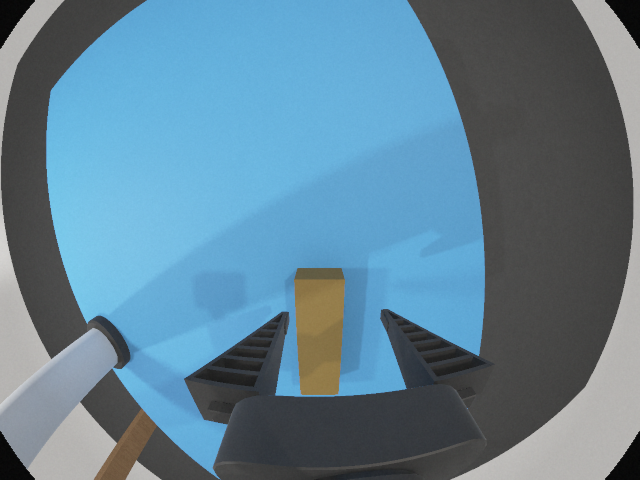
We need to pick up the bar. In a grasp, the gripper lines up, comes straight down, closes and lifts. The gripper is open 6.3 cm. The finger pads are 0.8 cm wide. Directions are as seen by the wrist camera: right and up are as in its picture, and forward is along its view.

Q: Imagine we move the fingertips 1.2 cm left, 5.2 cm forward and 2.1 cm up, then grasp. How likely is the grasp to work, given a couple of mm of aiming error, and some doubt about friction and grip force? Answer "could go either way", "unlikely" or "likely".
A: likely

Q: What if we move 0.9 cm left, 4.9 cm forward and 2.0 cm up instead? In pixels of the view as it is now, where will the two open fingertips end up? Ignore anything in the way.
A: (285, 276) and (357, 275)

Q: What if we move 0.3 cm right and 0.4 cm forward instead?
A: (293, 314) and (382, 312)

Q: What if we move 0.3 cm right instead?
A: (294, 316) and (385, 313)

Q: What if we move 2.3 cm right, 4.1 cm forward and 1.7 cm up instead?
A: (322, 281) and (394, 279)

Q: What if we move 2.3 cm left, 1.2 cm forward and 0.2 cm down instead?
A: (260, 312) and (345, 313)

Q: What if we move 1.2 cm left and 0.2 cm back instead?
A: (271, 316) and (364, 315)

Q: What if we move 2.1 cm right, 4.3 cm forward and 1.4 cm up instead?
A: (319, 284) and (391, 282)

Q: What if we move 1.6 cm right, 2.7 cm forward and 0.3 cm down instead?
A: (314, 309) and (391, 306)
